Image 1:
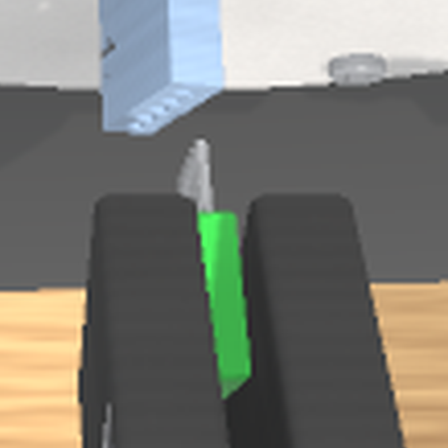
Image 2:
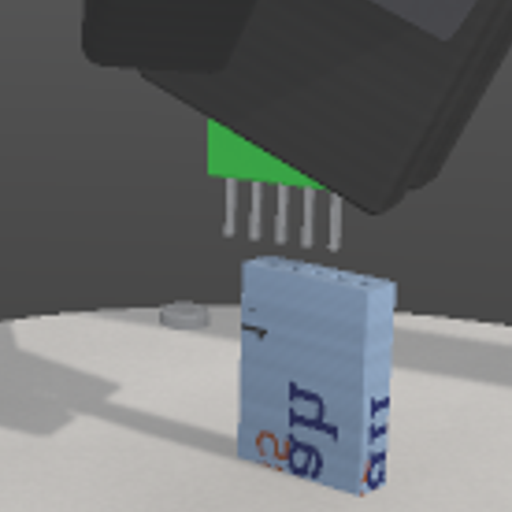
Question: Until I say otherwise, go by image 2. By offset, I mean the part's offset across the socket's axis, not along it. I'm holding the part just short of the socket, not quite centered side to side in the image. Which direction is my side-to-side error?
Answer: Leftward.

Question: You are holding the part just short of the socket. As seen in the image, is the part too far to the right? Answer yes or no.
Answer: No

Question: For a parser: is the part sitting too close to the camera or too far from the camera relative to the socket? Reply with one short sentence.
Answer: It is too close to the camera.
